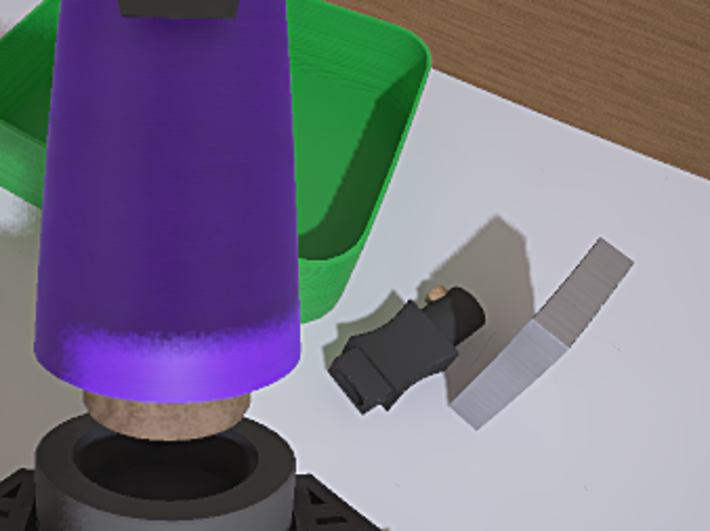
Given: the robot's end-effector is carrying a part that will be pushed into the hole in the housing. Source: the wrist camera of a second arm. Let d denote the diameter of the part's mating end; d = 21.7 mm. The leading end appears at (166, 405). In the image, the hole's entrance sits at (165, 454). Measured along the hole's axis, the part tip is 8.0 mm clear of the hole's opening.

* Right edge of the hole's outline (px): (250, 454)
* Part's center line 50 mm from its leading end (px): (172, 39)
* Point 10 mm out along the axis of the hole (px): (166, 393)
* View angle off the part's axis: 63.6°
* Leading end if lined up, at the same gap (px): (166, 405)
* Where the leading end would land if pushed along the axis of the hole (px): (165, 453)

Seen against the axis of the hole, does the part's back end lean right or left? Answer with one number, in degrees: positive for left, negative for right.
0.5
